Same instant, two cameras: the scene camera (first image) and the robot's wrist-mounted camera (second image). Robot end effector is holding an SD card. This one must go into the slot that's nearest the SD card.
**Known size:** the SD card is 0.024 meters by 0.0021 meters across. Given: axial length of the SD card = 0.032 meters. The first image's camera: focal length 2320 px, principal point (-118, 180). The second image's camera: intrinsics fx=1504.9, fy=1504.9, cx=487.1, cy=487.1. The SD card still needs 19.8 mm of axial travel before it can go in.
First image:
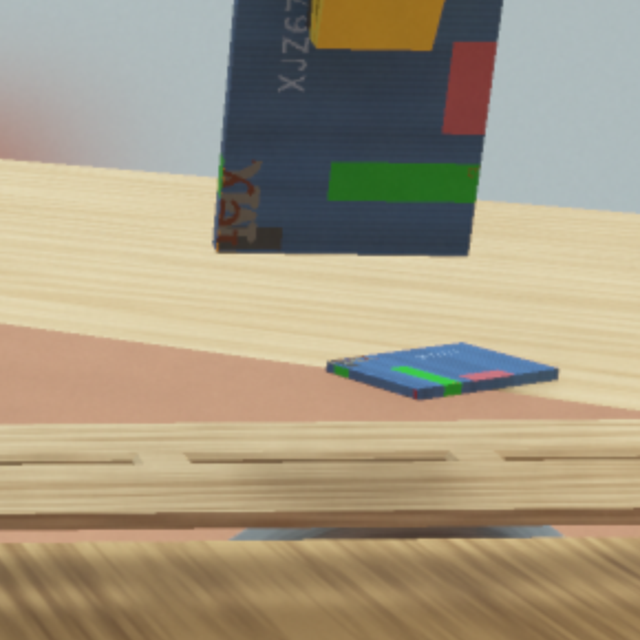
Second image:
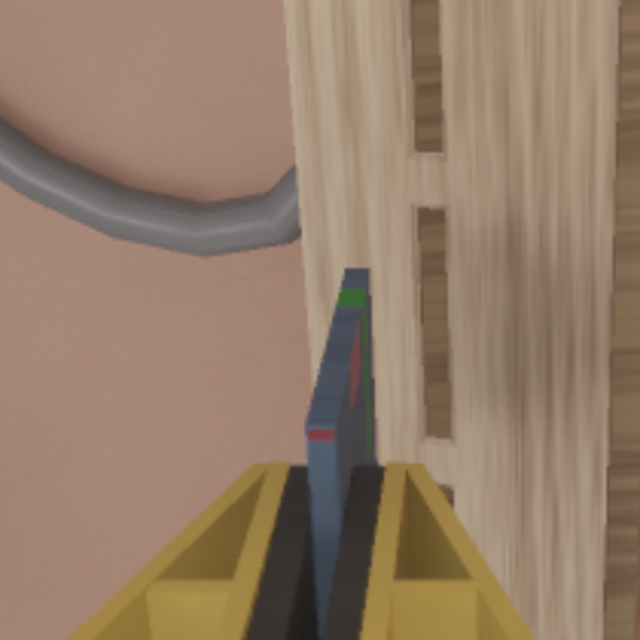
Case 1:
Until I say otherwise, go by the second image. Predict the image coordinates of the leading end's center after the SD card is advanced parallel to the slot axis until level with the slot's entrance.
(426, 315)

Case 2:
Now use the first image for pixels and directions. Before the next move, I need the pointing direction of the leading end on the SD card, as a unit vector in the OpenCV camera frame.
[-0.03, 0.92, 0.38]

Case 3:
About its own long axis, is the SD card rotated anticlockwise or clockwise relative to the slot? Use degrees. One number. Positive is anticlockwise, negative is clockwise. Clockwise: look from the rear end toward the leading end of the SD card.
-1

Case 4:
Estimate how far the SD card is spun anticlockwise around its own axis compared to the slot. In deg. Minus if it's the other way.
-1

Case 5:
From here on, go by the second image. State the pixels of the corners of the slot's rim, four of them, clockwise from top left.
(415, 209), (443, 210), (450, 442), (423, 439)

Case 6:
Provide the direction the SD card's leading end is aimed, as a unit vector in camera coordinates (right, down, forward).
[0.00, -0.46, 0.89]

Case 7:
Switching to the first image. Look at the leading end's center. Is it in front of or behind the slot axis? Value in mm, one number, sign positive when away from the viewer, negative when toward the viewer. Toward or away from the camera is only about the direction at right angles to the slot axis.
1.0

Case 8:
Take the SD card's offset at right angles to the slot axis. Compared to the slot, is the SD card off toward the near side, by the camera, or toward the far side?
Toward the far side, 1.0 mm.

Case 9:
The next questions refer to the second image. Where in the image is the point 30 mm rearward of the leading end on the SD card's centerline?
(331, 568)

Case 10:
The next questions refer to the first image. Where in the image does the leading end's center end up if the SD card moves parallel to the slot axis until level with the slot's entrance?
(333, 454)

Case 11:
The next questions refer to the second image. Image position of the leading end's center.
(363, 397)

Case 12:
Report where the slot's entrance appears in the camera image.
(433, 329)

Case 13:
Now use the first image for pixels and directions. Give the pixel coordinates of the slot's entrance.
(320, 456)

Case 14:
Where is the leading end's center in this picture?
(339, 251)

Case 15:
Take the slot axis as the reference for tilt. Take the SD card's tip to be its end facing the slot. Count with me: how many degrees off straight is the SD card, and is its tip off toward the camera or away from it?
14 degrees, away from the camera.

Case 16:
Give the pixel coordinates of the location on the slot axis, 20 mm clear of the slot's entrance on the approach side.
(326, 250)

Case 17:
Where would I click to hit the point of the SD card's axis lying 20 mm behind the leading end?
(362, 51)

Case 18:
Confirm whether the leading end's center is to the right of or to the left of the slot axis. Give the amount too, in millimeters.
Right, 1.2 mm

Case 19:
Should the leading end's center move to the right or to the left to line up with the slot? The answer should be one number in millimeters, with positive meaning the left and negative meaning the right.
1.2

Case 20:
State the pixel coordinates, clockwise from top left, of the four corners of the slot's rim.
(188, 454), (444, 451), (452, 459), (193, 461)

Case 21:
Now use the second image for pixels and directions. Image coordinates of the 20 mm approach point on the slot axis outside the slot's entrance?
(370, 413)

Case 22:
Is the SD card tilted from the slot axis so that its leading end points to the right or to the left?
Left

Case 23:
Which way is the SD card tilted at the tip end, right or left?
Left
